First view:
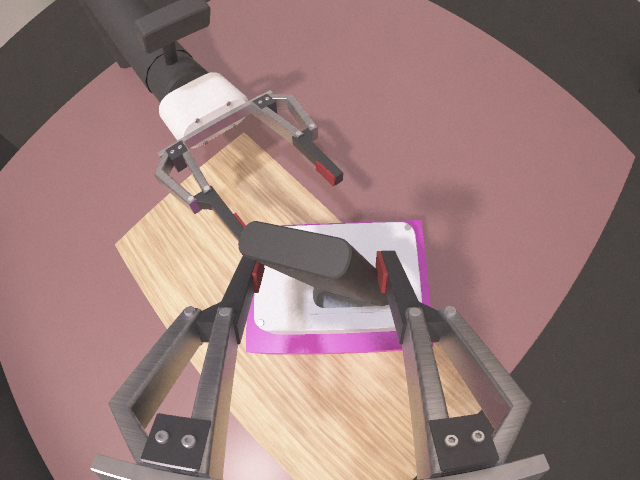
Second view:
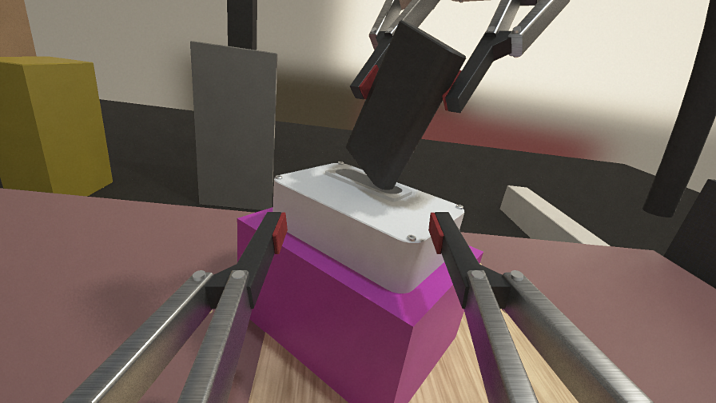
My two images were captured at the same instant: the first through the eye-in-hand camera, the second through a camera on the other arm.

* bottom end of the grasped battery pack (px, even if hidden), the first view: (353, 285)
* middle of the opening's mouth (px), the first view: (353, 293)
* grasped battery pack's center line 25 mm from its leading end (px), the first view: (341, 278)
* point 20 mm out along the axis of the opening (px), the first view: (354, 287)
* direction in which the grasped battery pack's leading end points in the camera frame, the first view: [0.38, 0.29, 0.88]
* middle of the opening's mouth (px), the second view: (367, 180)
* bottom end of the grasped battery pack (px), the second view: (368, 166)
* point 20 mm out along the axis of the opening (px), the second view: (371, 155)
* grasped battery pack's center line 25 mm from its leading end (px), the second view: (382, 137)
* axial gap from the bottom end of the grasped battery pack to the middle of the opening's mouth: 11.8 mm
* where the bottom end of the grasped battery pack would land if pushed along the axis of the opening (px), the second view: (365, 181)
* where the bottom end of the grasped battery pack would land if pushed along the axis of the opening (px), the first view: (352, 289)

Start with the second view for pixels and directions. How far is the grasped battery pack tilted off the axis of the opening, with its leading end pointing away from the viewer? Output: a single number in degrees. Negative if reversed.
+10

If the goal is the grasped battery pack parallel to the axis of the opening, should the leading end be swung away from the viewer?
no

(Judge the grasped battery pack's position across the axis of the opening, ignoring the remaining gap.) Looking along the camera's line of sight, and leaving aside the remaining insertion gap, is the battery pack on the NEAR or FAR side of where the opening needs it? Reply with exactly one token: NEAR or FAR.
NEAR

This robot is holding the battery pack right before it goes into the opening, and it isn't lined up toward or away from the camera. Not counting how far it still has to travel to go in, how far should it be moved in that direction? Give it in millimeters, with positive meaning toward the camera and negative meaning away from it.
-3.0 mm

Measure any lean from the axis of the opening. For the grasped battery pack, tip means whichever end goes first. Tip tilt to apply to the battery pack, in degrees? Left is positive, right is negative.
-16°

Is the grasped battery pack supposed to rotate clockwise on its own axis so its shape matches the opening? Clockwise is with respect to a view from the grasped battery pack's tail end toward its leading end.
no

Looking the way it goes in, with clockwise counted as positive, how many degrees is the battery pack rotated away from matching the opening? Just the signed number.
+20

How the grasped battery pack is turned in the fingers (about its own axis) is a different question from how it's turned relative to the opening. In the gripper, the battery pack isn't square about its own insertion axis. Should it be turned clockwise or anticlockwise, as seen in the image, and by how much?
anticlockwise, 18°

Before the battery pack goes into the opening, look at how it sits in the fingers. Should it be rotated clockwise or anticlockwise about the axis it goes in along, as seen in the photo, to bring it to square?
It should be rotated anticlockwise.

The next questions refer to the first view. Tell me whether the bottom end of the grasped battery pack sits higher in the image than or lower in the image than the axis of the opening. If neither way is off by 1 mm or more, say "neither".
higher

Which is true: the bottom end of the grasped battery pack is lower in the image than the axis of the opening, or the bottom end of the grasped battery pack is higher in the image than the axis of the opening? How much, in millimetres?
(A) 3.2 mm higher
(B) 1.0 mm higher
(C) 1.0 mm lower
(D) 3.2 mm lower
A
